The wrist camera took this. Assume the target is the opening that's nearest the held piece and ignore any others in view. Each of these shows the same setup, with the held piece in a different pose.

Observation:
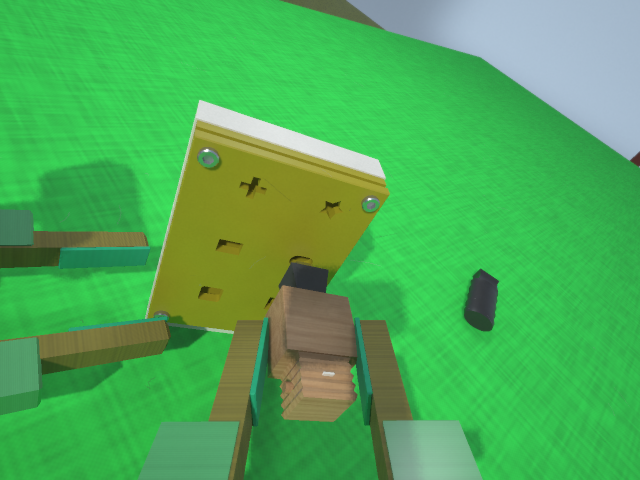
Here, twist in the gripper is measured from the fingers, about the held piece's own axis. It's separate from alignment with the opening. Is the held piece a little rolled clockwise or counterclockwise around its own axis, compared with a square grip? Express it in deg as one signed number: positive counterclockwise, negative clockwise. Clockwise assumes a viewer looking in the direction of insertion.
-23

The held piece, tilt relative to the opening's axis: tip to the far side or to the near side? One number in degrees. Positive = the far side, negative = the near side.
0

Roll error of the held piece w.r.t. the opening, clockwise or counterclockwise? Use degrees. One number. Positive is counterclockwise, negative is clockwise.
0
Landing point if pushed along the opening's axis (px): (301, 262)
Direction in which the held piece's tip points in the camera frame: [-0.13, -0.70, 0.71]

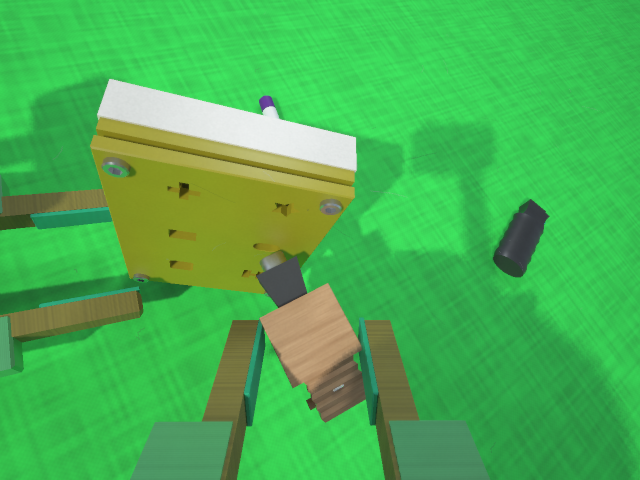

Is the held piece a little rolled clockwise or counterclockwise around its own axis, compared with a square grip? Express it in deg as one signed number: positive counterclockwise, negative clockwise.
-2

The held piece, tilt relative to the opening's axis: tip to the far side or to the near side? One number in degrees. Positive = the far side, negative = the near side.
-6

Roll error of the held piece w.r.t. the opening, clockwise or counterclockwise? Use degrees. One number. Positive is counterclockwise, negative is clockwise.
17
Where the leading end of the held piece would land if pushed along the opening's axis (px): (271, 249)
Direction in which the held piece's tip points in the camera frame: [-0.46, -0.85, 0.24]

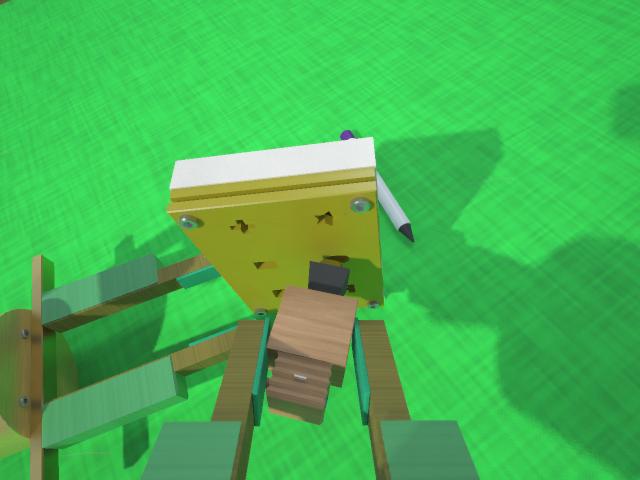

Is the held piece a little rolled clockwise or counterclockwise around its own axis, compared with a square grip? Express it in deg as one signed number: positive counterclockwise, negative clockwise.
-1

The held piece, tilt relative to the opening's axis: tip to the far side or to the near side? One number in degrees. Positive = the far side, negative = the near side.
11

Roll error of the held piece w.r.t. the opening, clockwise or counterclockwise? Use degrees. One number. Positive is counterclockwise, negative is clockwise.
-10
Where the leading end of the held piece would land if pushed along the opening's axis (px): (331, 259)
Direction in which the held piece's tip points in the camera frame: [0.22, -0.73, 0.64]

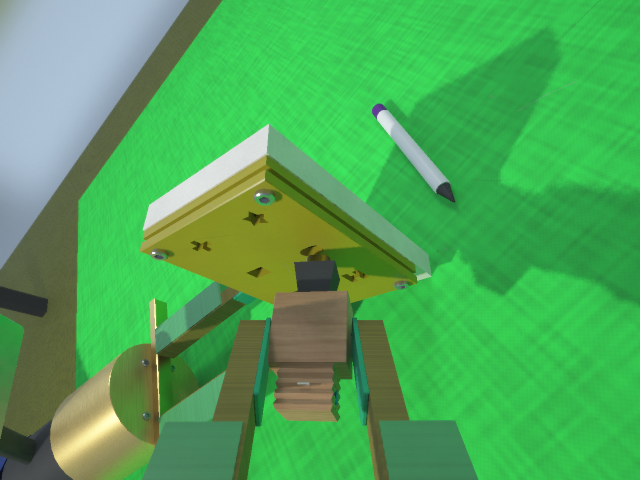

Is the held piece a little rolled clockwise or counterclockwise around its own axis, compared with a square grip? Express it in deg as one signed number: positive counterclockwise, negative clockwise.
11

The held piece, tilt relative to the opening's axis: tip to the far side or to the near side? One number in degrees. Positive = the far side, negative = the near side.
5

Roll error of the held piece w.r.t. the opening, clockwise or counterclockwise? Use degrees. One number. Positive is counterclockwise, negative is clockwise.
-29
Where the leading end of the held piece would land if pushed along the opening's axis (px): (318, 254)
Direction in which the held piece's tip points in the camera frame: [0.06, -0.82, 0.58]

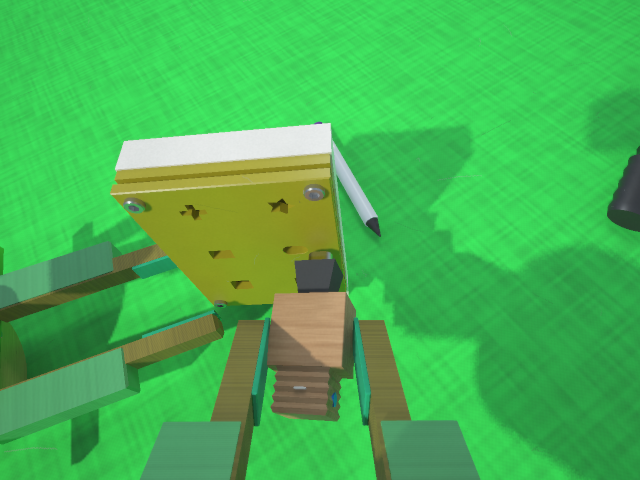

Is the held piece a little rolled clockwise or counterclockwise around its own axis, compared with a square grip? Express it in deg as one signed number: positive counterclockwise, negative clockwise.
16

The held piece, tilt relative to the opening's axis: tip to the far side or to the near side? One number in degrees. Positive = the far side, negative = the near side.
-1

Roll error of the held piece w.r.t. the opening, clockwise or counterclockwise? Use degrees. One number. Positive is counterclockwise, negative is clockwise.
9
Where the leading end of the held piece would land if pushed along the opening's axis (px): (320, 249)
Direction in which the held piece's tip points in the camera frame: [0.08, -0.87, 0.49]

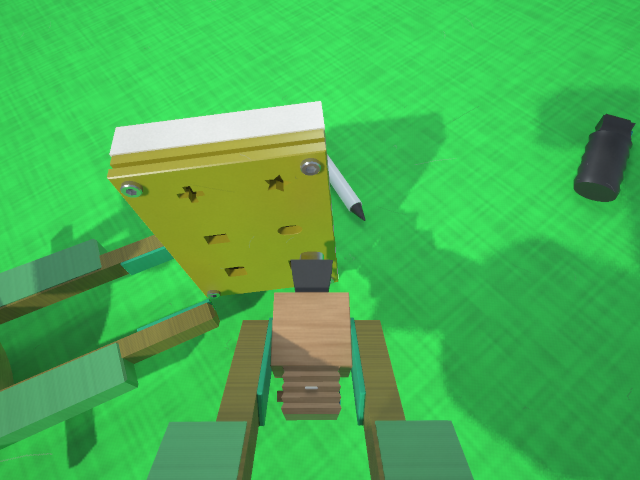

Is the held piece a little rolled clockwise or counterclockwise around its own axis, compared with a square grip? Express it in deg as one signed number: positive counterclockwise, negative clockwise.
0

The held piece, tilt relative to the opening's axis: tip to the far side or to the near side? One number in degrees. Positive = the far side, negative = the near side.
-1

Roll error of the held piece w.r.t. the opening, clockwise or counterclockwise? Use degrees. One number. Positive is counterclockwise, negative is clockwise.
-5
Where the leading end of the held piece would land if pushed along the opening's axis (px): (309, 229)
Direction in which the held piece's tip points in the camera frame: [-0.01, -0.86, 0.51]

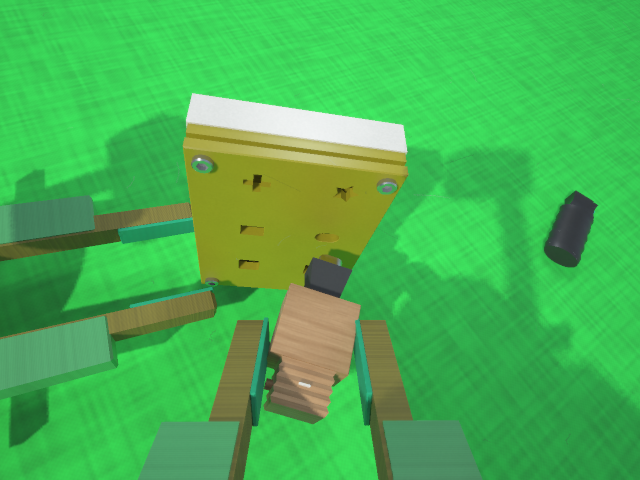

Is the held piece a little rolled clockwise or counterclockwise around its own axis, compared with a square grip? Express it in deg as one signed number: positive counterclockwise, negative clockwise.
-13

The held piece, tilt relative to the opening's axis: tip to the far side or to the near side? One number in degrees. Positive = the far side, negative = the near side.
5

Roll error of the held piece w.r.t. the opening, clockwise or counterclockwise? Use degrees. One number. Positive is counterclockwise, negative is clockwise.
-3
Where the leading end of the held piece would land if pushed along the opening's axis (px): (330, 240)
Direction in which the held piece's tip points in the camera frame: [0.22, -0.80, 0.56]

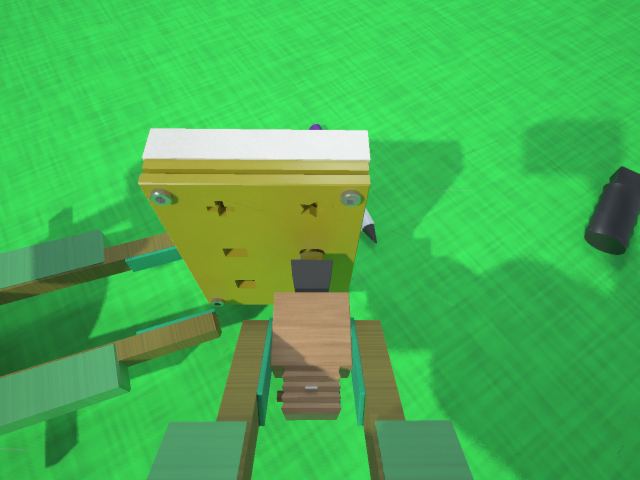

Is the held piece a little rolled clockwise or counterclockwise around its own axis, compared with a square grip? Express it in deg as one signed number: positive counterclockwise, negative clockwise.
0

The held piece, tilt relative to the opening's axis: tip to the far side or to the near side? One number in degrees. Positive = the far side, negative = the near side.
0

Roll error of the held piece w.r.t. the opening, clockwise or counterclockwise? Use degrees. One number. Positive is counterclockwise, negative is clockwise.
0
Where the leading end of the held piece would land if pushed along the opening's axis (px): (311, 253)
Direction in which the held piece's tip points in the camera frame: [-0.01, -0.86, 0.51]
